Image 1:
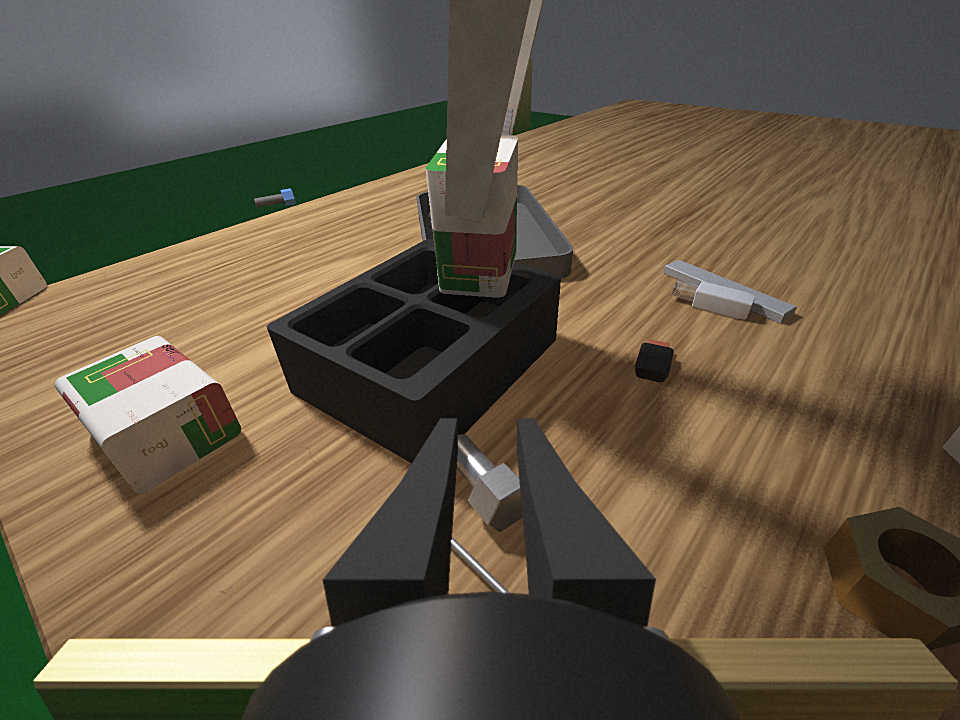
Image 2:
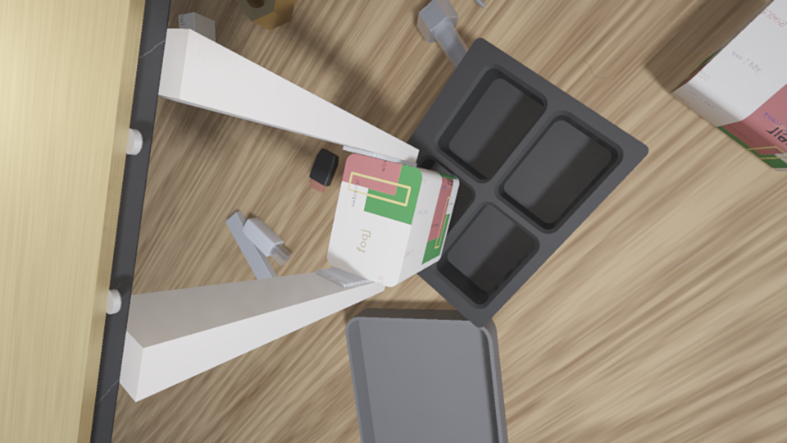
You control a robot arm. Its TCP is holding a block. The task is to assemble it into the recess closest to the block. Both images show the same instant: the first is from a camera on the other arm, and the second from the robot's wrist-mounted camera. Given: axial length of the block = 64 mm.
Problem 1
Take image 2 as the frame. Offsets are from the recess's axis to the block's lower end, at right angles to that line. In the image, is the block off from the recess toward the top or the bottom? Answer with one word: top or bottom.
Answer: bottom
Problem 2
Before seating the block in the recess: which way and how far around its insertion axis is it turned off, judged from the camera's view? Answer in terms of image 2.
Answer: counterclockwise 24°
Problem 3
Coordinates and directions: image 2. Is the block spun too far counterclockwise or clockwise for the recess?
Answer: Counterclockwise
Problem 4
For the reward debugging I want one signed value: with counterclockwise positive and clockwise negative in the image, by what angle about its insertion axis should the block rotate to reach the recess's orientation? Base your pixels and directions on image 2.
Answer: -24°
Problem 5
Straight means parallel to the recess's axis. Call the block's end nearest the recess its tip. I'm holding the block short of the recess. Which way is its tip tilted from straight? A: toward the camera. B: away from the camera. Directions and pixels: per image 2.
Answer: B
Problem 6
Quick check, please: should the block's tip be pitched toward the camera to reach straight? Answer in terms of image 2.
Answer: Yes
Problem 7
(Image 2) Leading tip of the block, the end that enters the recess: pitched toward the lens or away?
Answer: Away
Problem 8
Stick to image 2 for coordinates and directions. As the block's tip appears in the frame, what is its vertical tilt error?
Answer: Tip tilted down
